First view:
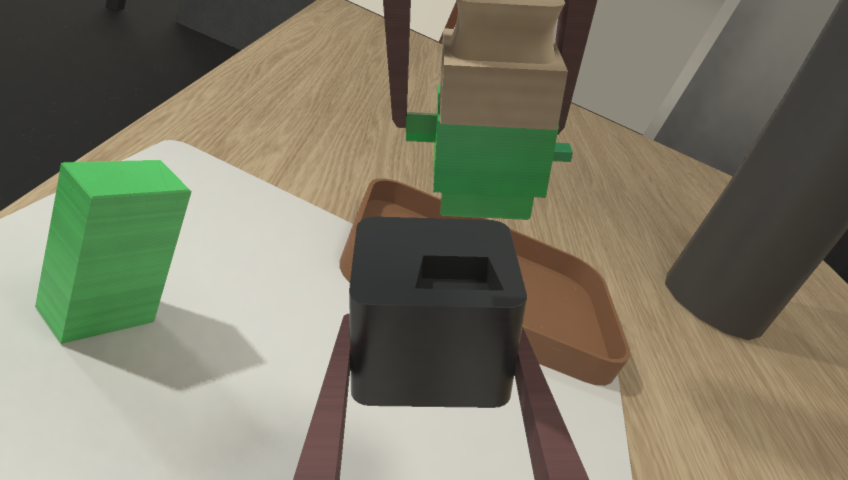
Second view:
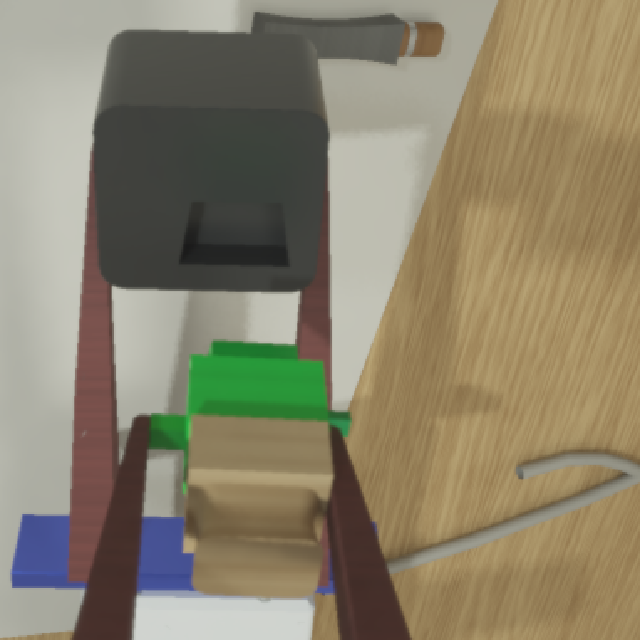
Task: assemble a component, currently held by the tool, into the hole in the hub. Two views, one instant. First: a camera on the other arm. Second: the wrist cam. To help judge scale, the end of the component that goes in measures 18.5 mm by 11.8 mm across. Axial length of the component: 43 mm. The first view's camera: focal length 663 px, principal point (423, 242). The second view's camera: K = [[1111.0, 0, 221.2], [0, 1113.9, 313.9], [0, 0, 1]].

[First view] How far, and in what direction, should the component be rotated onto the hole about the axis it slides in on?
2 degrees counterclockwise
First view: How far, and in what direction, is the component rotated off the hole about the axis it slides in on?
2 degrees clockwise
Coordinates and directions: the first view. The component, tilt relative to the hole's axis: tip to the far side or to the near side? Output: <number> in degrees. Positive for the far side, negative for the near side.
3
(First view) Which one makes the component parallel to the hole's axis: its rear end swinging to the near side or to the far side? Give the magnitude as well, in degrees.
Far side, 3°
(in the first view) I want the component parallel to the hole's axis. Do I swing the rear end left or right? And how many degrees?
0°
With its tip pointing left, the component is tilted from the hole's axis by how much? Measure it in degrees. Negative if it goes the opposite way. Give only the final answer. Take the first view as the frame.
0
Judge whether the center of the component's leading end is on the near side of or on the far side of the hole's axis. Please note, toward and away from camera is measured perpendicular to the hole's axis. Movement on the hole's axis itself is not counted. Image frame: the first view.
Near side
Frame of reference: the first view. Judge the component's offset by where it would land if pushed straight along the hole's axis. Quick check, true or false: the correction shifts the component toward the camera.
False
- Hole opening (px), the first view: (457, 272)
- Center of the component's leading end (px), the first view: (483, 203)
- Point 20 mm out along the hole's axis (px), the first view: (464, 200)
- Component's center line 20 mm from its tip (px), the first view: (493, 115)
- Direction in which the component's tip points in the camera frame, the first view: [-0.05, 0.81, 0.58]
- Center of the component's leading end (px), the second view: (251, 366)
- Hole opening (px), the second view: (235, 234)
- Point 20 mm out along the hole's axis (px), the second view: (237, 298)
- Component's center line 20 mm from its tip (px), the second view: (253, 450)
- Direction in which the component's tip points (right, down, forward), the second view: [0.00, -0.65, 0.76]
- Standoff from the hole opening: 25.4 mm
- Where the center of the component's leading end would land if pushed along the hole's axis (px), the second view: (248, 280)
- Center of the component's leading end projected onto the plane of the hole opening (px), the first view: (473, 298)
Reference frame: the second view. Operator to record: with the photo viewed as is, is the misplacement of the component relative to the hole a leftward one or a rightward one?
Rightward
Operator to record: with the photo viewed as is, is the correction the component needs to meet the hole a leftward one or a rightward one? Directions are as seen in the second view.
Leftward
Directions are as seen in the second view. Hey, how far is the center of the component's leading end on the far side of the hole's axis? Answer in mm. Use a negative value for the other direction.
10.7
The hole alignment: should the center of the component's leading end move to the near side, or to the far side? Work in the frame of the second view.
Near side
